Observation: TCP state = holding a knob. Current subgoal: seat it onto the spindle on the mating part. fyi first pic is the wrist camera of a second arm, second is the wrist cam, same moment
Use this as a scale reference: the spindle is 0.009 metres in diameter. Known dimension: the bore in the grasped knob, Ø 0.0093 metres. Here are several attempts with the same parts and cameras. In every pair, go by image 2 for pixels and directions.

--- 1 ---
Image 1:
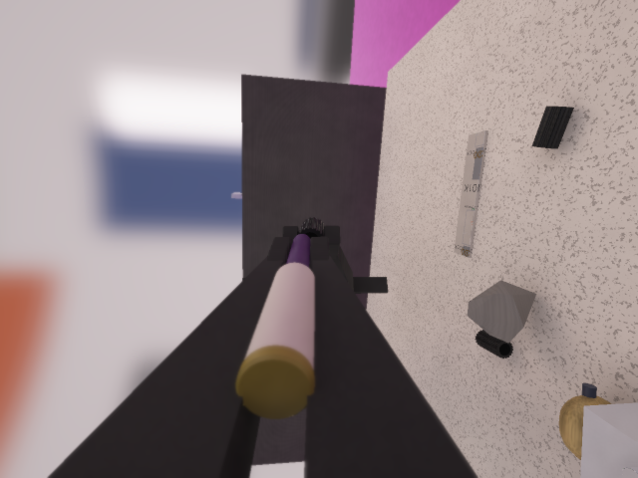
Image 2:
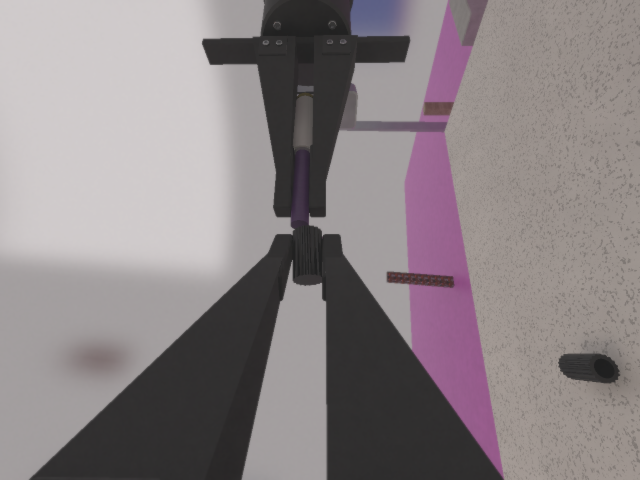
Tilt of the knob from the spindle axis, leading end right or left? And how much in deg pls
left, 3 degrees
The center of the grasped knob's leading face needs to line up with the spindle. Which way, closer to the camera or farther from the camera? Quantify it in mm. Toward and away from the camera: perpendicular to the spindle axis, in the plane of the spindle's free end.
farther, 0.7 mm
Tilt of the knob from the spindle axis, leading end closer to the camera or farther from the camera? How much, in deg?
closer, 2 degrees
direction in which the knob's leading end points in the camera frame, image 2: [-0.05, -0.88, 0.47]

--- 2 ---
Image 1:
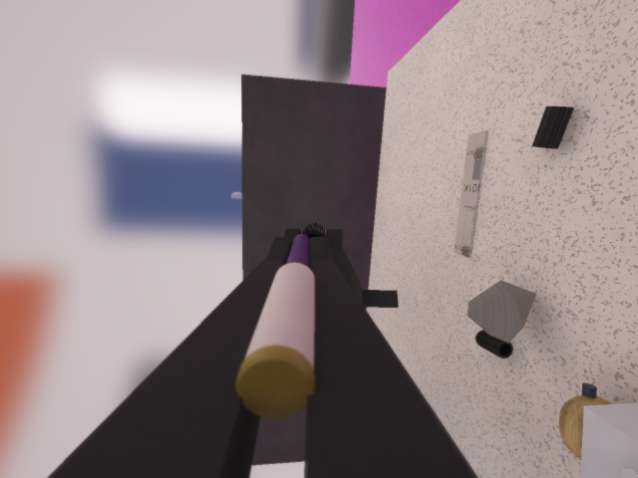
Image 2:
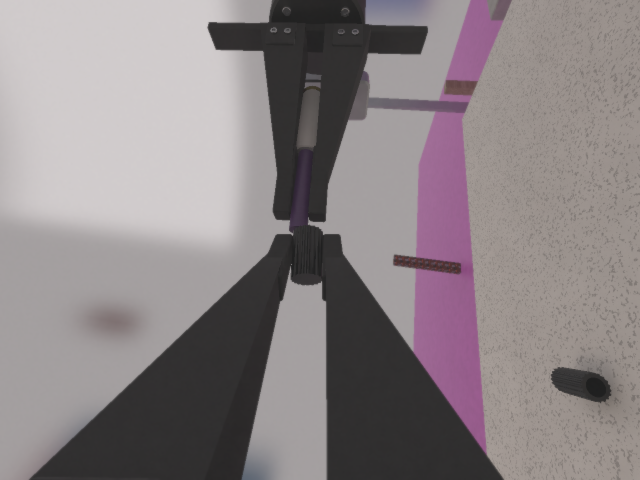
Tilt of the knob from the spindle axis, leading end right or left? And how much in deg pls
left, 3 degrees
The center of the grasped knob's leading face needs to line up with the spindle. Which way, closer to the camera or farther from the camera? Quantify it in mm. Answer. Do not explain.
farther, 1.1 mm
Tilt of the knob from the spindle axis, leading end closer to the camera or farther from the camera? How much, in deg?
farther, 5 degrees
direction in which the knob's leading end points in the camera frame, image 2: [0.01, -0.86, 0.50]

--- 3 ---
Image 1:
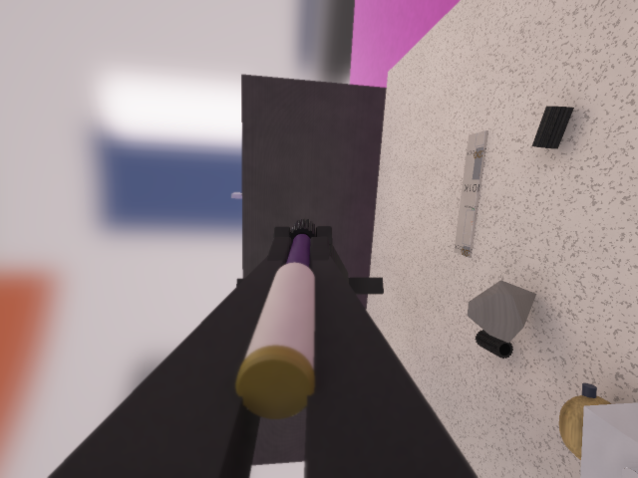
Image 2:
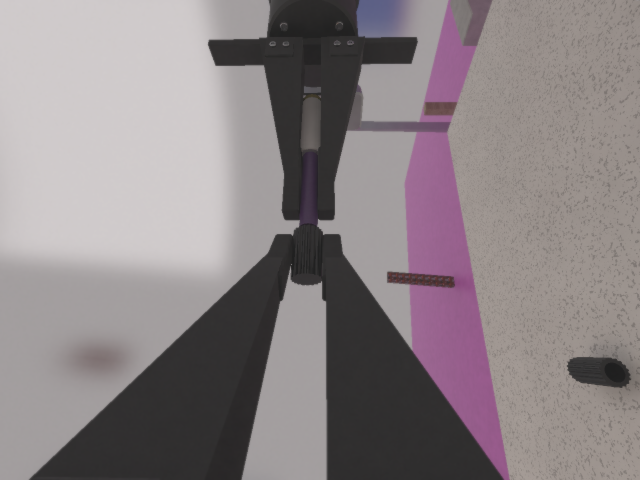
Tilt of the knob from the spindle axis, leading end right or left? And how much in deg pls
0 degrees
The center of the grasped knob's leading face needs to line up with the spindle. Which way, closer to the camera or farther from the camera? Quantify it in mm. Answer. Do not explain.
0.0 mm
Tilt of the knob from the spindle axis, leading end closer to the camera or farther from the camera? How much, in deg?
0 degrees
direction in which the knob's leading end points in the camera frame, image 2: [0.01, -0.86, 0.50]
